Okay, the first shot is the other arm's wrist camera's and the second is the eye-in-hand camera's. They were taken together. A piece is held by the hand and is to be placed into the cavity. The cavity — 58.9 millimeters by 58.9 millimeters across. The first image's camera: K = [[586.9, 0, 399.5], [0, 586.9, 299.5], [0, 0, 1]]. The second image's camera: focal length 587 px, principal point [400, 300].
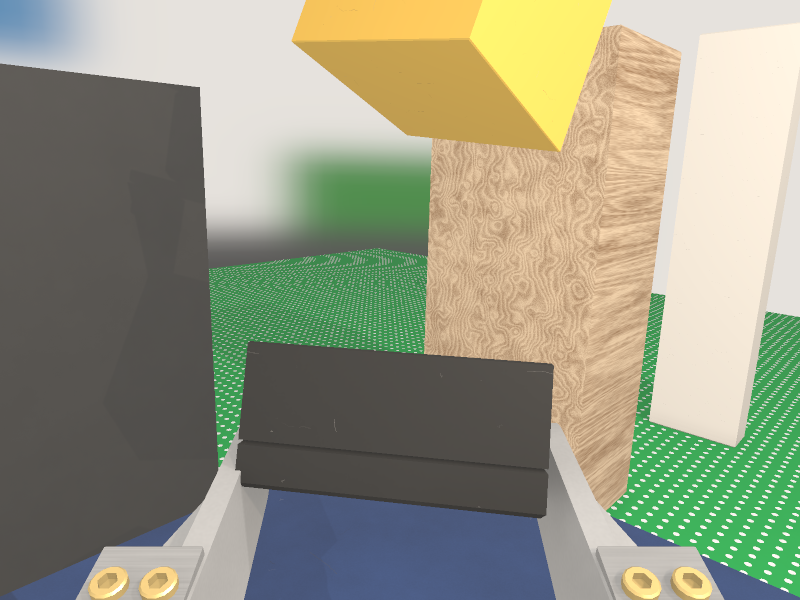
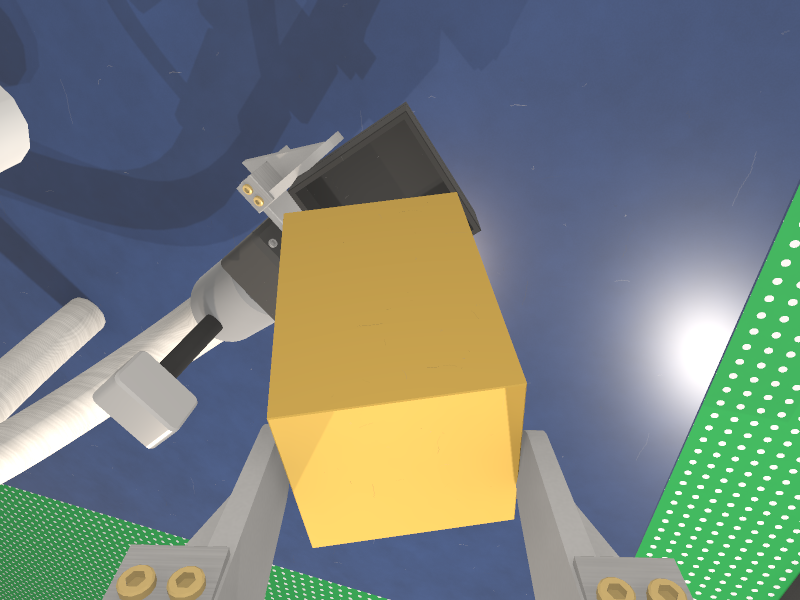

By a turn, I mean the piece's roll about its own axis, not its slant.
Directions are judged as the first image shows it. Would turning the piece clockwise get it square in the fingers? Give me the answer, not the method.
No

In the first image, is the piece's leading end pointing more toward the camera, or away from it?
Toward

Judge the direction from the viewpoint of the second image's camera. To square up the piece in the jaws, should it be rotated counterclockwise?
No

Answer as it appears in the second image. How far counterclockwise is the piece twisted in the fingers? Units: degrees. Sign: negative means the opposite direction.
5
